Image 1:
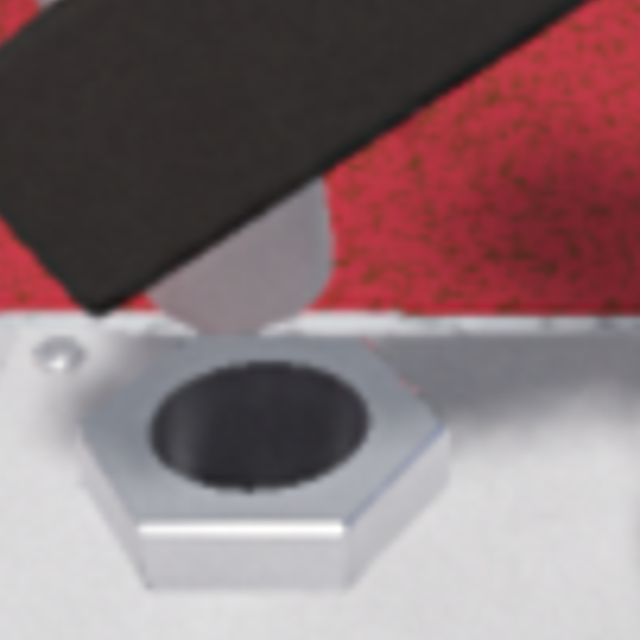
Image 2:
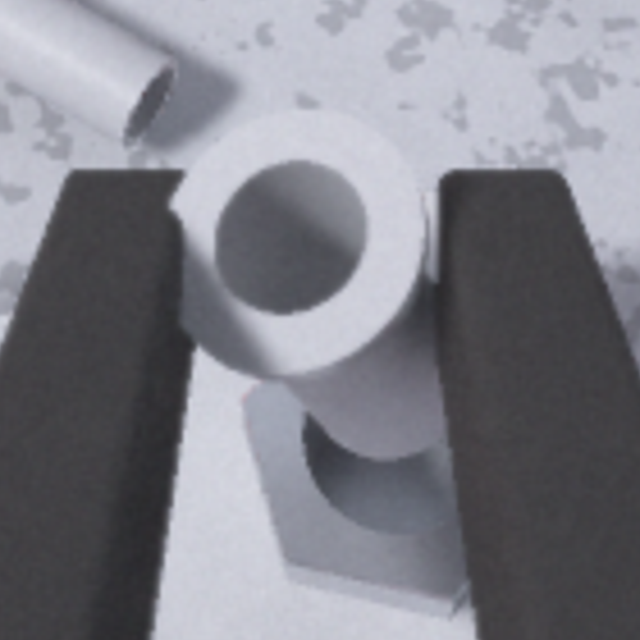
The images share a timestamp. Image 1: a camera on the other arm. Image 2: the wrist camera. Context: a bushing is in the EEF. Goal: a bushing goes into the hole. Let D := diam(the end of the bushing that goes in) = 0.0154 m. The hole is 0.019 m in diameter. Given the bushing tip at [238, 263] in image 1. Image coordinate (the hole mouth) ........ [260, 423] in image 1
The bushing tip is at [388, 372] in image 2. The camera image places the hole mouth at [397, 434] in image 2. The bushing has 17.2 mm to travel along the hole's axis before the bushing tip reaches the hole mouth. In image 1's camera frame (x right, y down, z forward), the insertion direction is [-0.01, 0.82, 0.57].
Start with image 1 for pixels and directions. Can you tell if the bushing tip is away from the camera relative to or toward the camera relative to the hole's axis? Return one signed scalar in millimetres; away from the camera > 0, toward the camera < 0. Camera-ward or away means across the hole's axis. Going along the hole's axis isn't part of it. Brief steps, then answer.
Image 1: leading end at [238, 263], hole at [260, 423]
Image 2: leading end at [388, 372], hole at [397, 434]
Let g be the gap along the axis, d the offset away from image 1's camera, and s the offset to the right in image 1
s ≈ -0.6 mm
In image 1 it looks 13.0 mm out along the axis: 0.81 g + 0.59 d = 13.0
In image 2 it looks -1.5 mm across the axis (right is positive): 0.82 d + 0.58 s = -1.5
Solving: g = 17.1 mm, d = -1.4 mm
Final answer: -1.4

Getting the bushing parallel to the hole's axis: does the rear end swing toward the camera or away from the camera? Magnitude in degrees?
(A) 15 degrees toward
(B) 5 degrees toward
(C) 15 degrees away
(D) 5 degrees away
C
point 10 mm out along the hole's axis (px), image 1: [252, 327]
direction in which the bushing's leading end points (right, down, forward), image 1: [0.02, 0.64, 0.77]
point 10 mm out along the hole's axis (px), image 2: [401, 399]
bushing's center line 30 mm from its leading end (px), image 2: [302, 252]
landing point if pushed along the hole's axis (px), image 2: [382, 434]
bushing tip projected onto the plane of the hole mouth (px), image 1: [253, 433]

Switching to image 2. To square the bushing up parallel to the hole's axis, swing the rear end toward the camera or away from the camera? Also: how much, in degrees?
away, 5 degrees
